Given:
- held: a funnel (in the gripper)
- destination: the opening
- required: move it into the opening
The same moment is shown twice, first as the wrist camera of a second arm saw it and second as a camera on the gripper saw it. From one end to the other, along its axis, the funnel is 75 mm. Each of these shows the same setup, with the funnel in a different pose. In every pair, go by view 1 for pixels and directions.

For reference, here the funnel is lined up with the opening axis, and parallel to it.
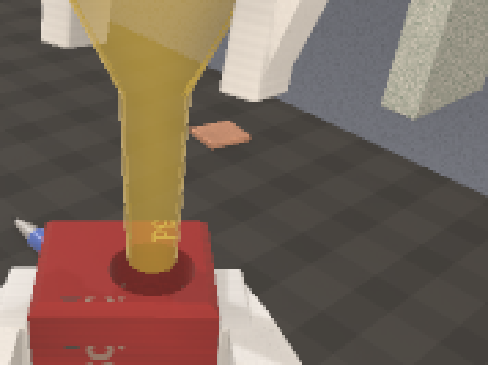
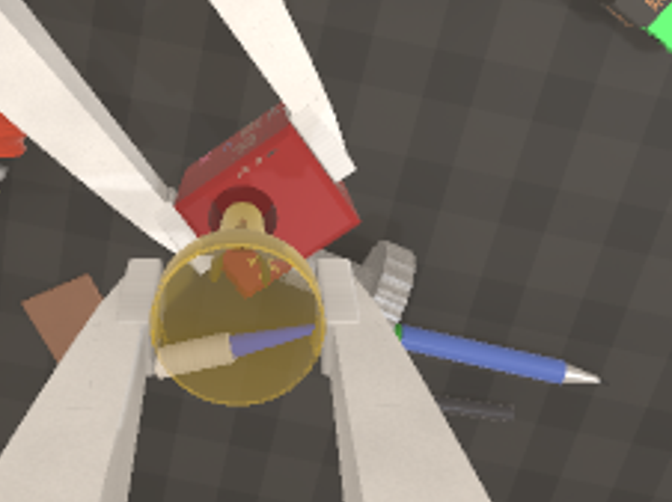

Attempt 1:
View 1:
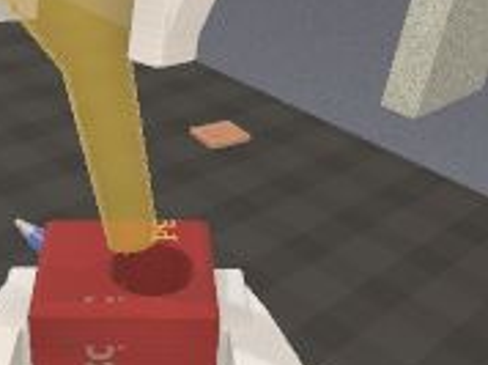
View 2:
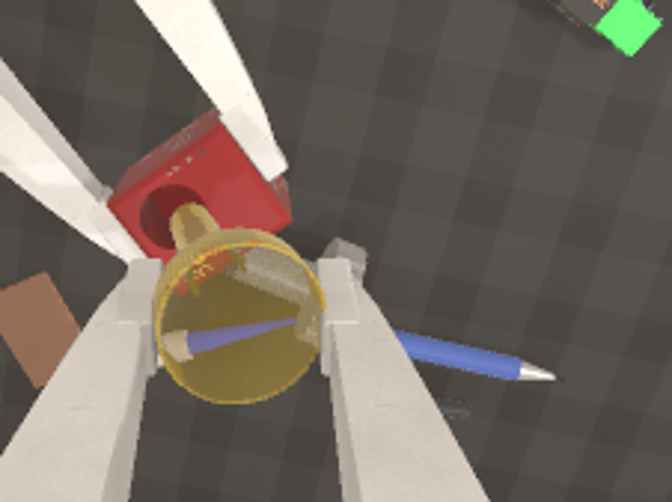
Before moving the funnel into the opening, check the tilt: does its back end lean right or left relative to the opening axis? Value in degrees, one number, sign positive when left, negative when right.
+10
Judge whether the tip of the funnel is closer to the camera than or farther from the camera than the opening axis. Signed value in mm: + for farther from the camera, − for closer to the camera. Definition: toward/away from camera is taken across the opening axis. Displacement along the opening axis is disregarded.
+3.0
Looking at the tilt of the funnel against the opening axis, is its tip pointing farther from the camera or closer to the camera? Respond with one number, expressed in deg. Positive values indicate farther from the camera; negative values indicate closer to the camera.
-7
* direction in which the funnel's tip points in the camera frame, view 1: [0.18, 0.89, 0.43]
